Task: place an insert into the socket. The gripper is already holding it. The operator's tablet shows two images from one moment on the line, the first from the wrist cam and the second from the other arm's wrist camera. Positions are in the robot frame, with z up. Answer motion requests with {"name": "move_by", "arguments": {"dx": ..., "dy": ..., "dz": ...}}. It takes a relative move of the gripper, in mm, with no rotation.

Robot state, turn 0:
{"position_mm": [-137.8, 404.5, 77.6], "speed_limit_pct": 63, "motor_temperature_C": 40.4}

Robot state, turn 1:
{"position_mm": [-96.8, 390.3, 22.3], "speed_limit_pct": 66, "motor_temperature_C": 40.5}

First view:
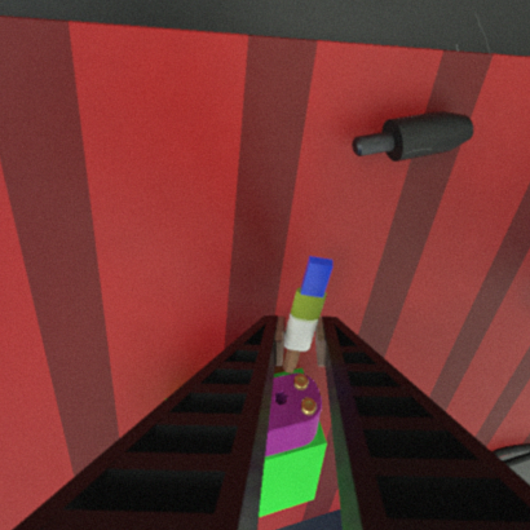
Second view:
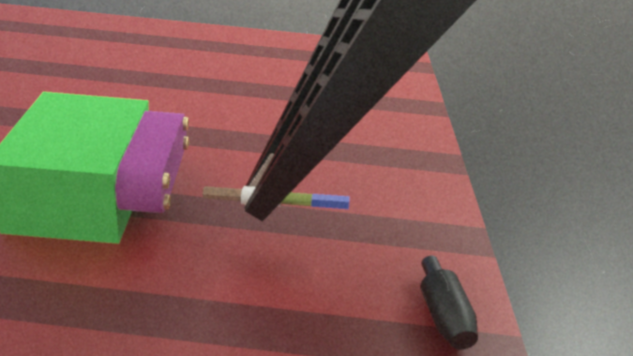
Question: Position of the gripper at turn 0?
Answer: [-137.8, 404.5, 77.6]
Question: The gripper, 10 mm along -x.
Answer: {"name": "move_by", "arguments": {"dx": -10.0, "dy": 0.0, "dz": 0.0}}
